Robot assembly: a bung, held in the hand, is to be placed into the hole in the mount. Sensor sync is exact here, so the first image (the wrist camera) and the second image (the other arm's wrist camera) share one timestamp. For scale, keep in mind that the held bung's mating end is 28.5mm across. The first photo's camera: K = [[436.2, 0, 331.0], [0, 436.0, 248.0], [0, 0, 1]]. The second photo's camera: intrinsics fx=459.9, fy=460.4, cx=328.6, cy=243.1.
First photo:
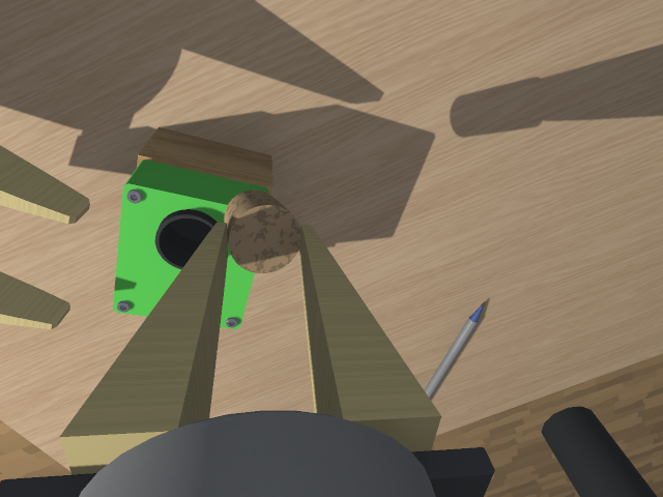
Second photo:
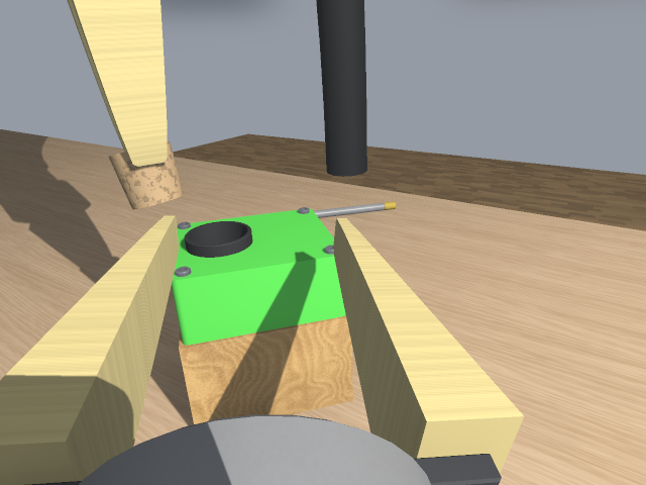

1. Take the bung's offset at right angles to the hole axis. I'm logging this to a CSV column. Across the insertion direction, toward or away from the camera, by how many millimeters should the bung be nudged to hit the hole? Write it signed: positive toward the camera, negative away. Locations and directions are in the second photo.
27.6

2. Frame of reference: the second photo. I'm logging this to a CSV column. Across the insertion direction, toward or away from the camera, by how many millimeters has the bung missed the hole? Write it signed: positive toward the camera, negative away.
-27.6

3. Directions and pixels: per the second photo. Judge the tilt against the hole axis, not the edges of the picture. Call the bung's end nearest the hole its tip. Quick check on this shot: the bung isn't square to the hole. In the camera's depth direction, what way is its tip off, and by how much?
Toward the camera, 11°

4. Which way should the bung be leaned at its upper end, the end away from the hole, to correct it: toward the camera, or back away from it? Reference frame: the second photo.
Toward the camera

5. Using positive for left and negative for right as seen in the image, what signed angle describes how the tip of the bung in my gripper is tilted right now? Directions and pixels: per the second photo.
-9°

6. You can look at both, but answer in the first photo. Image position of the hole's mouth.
(189, 244)

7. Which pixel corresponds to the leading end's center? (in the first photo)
(253, 217)

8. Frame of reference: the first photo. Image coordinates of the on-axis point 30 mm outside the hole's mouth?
(179, 278)

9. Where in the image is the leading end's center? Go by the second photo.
(158, 201)

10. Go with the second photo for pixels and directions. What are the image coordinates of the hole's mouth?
(218, 232)

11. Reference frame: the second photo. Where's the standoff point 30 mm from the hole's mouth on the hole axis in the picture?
(209, 172)

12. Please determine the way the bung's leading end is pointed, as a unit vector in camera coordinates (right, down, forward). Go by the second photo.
[0.24, 0.93, 0.27]

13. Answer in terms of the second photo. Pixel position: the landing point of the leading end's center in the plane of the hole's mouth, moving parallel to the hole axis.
(162, 222)

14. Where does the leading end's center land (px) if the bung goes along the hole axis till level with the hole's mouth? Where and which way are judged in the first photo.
(253, 206)

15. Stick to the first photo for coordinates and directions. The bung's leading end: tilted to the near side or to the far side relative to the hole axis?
Far side

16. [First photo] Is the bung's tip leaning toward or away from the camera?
It's leaning away from the camera.
